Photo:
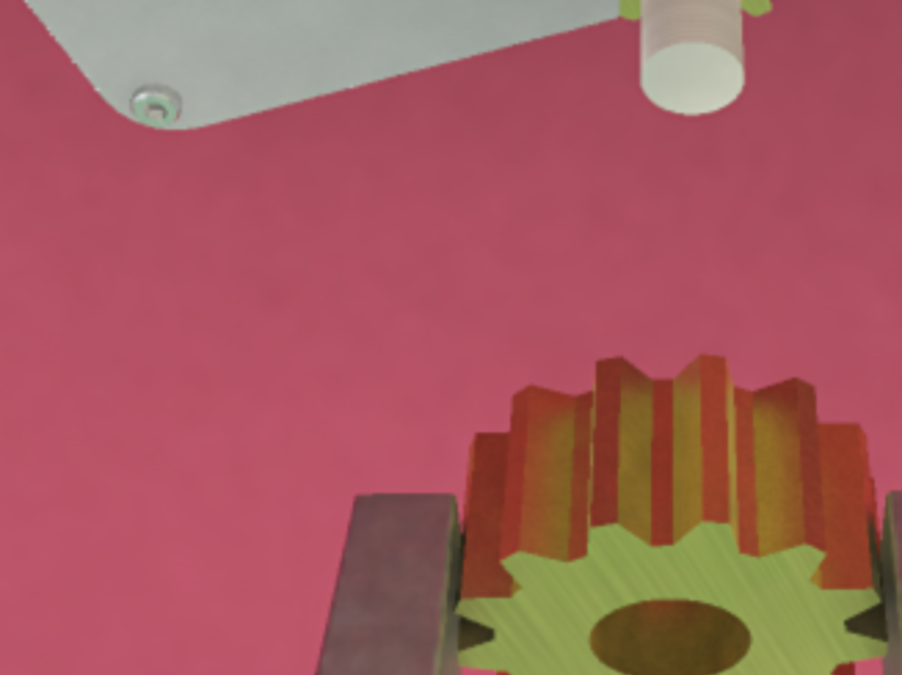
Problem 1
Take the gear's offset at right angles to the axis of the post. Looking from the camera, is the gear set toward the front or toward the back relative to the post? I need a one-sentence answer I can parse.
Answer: It is set toward the back.
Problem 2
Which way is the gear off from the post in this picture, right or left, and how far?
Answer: Left, 1.9 mm
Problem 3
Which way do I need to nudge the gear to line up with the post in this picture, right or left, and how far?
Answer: Right, 1.9 mm
